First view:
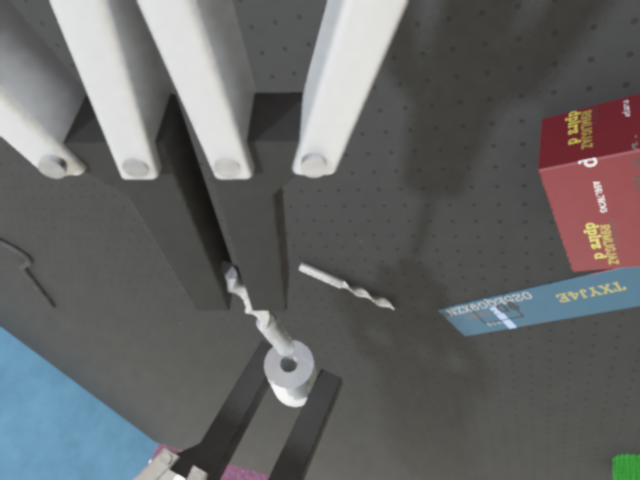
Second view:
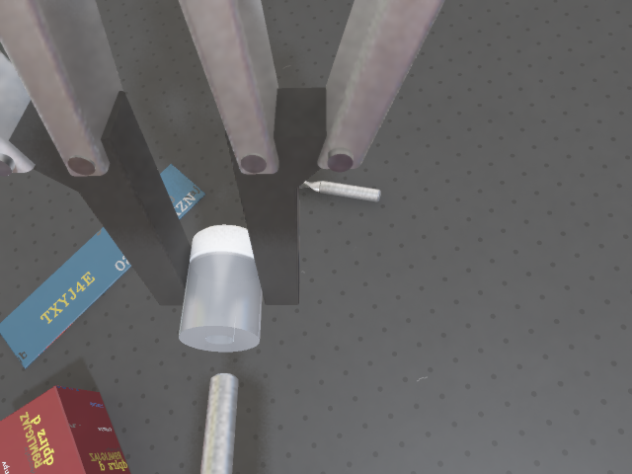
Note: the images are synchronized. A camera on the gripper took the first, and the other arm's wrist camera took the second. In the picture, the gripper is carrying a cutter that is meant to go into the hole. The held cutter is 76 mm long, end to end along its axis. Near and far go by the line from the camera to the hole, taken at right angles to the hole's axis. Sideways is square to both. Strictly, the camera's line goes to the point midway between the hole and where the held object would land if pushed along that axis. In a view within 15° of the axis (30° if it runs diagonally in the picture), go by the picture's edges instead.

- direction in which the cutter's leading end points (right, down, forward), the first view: [0.15, 0.46, 0.88]
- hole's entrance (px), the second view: (219, 339)
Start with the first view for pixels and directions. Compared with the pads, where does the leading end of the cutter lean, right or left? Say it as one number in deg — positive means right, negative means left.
+6
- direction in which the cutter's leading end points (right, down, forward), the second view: [-0.03, -0.80, 0.60]
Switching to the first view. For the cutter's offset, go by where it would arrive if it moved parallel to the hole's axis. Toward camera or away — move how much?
3.3 mm toward the camera.
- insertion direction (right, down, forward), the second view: [-0.01, -0.86, 0.51]
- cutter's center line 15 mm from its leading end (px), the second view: (219, 440)
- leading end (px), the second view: (224, 377)
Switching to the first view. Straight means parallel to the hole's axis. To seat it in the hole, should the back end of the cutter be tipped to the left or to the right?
right
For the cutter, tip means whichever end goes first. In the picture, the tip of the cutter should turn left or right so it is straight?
left
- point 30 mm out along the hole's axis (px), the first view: (278, 336)
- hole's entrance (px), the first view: (288, 363)
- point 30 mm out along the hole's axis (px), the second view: (206, 469)
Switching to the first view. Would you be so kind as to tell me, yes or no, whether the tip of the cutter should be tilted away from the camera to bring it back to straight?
No
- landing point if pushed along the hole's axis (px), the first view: (289, 355)
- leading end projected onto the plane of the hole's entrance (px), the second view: (227, 343)
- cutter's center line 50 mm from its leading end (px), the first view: (254, 304)
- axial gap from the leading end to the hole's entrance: 8.7 mm
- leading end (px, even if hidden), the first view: (286, 347)
